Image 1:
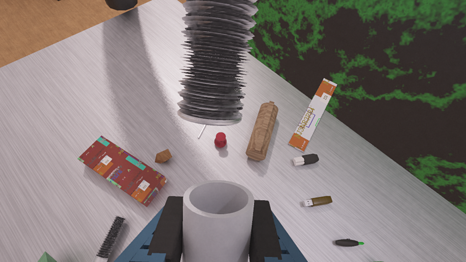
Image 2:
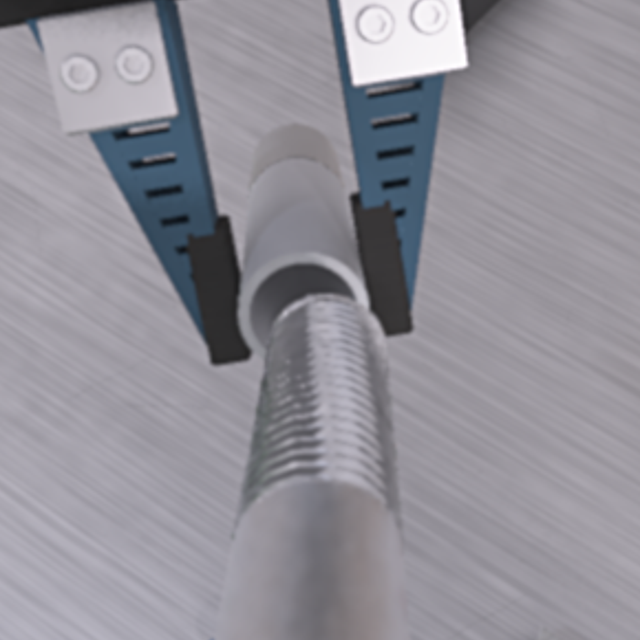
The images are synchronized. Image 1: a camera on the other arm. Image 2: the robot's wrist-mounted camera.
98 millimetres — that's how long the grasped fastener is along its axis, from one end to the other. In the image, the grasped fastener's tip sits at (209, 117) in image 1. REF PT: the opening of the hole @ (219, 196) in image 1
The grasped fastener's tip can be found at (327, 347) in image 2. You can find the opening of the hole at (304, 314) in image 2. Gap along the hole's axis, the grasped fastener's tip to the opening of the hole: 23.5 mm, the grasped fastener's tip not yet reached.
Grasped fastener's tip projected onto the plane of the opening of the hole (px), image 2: (321, 285)
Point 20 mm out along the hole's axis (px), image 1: (223, 128)
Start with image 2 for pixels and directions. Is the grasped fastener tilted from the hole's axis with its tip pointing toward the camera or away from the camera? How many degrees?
1° away
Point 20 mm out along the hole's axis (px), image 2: (307, 368)
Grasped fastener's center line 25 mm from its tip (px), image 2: (323, 433)
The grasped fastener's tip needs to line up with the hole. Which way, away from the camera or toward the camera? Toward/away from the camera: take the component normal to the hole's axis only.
Away
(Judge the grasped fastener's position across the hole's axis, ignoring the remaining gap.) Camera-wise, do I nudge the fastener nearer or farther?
farther
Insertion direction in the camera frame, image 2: [-0.08, -0.40, 0.91]
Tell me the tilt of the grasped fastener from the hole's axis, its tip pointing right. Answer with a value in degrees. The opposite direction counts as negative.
+3
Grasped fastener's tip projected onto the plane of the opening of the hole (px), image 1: (206, 203)
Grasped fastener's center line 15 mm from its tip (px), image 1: (216, 52)
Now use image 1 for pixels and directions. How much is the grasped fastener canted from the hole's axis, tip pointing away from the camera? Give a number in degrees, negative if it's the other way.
+2
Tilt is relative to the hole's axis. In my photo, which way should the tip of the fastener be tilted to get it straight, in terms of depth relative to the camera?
Toward the camera
